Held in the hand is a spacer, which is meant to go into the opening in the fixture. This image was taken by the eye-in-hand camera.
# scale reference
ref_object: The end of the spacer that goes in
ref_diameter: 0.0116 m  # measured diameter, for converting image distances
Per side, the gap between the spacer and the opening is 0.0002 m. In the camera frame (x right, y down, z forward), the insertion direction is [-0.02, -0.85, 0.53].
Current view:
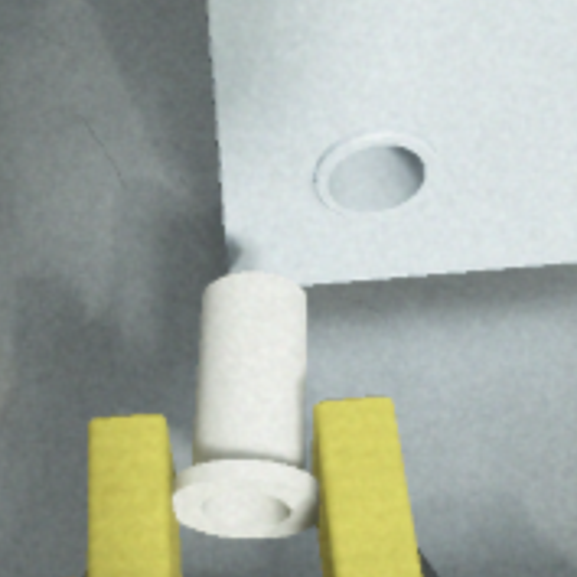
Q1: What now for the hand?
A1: Swing the spacer's back end 7° right and 3° toward the camera, pivoting on its tip. Shift the spacer 0.016 m right and 0.005 m away from the camera. Then guide it straight in.
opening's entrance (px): (376, 179)
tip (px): (254, 301)
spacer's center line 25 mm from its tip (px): (246, 509)
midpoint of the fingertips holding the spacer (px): (241, 445)
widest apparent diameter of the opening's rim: 100 px
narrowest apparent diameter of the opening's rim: 65 px
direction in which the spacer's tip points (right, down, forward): [0.08, -0.89, 0.46]
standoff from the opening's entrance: 0.020 m
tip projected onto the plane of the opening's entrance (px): (242, 170)
